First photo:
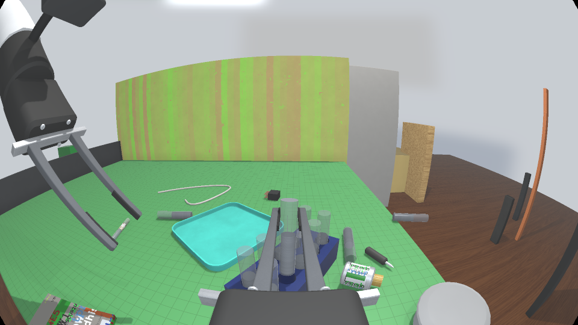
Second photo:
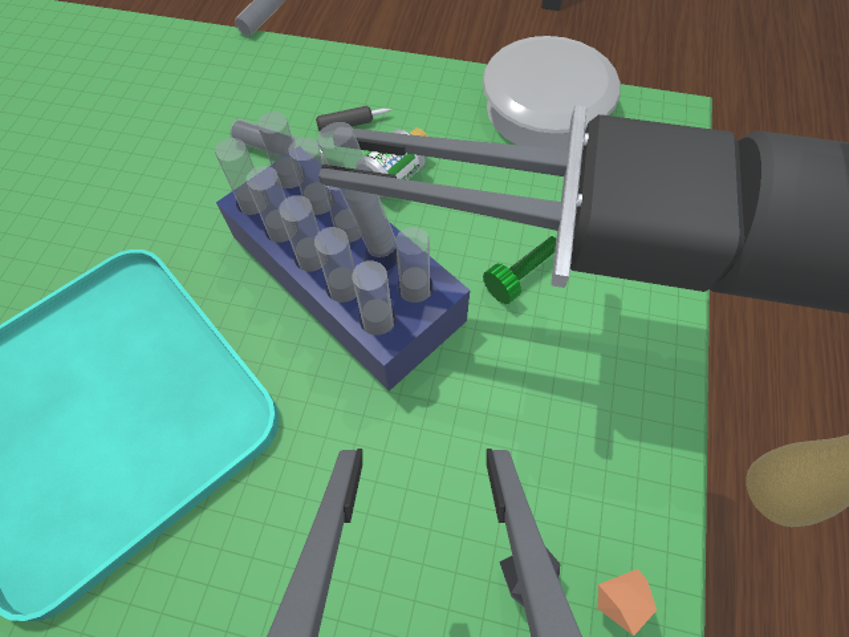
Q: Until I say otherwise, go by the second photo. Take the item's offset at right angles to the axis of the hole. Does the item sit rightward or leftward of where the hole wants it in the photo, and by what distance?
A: Rightward, 1.7 mm
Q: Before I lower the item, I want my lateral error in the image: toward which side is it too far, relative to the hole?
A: The right.
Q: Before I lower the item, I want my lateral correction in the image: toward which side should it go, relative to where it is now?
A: The left.
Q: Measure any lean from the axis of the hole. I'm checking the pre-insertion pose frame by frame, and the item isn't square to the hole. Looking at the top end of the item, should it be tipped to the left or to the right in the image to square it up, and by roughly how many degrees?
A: To the right, about 10.4°
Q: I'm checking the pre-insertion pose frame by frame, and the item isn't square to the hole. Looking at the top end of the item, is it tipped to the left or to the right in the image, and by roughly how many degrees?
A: To the left, about 10.4°
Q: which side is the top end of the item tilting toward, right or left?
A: left
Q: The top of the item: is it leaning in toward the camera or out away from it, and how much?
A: Out away from the camera, 6.1 degrees
